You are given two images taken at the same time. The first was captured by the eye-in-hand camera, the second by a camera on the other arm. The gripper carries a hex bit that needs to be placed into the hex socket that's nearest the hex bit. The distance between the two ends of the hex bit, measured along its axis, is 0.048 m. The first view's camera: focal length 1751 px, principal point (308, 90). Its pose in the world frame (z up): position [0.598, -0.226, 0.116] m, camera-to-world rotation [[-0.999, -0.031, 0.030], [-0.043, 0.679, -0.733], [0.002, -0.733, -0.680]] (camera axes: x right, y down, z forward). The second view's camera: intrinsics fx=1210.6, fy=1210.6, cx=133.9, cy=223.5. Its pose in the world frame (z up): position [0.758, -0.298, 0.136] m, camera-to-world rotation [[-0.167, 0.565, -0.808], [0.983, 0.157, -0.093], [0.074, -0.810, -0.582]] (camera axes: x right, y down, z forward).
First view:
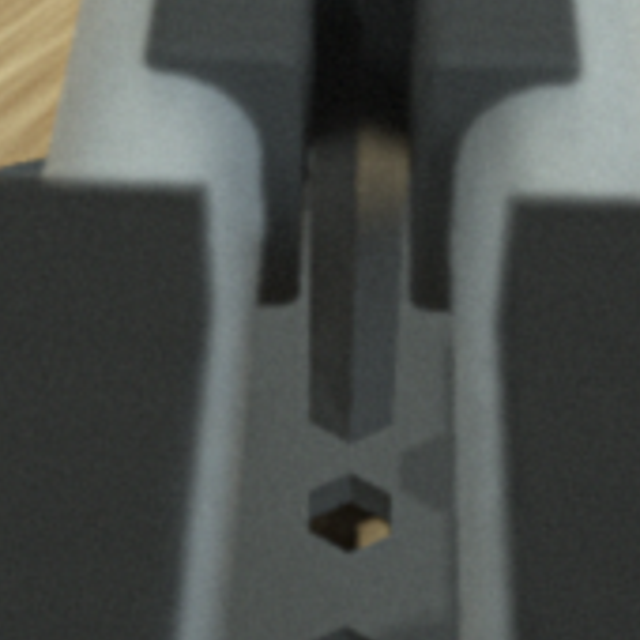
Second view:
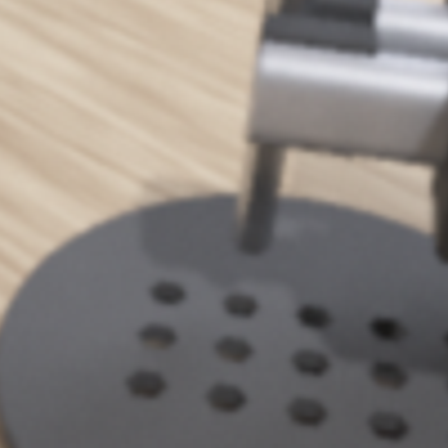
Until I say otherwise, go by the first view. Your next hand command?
It's lined up and straight, so slide it straight in.
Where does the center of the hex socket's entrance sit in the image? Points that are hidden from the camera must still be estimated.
(349, 512)
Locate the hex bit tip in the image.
(351, 407)
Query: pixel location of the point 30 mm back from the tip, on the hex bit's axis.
(361, 77)
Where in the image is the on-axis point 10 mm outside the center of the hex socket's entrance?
(352, 428)
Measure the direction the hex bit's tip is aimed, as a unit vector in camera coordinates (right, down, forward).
[0.00, 0.73, 0.68]
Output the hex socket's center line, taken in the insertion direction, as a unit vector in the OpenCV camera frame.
[0.00, 0.73, 0.68]
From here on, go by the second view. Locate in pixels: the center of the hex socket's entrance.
(240, 304)
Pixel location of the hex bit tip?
(250, 246)
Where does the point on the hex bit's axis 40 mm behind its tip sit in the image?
(287, 23)
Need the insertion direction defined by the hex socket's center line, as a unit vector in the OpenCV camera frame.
[-0.07, 0.81, 0.58]
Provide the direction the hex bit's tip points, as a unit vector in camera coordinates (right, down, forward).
[-0.08, 0.81, 0.58]
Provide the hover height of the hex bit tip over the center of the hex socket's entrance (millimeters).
12.4 mm
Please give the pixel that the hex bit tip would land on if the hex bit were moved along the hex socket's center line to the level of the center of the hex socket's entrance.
(240, 305)
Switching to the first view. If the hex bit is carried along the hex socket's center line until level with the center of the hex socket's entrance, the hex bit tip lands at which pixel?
(347, 513)
